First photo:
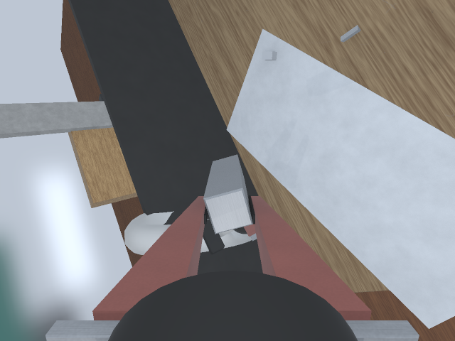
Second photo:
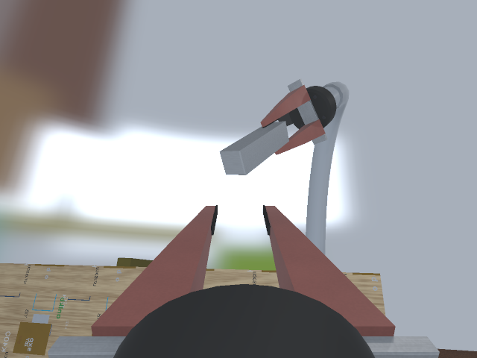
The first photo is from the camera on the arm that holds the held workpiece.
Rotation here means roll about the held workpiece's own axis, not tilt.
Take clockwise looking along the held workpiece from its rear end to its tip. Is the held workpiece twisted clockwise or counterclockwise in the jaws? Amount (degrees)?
Counterclockwise, 16 degrees

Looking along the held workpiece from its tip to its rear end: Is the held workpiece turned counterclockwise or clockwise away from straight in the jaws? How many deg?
Clockwise, 16 degrees

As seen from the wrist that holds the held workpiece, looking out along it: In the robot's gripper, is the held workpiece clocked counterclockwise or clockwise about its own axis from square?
Counterclockwise

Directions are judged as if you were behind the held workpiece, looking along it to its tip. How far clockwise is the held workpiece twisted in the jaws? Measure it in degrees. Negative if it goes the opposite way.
-16
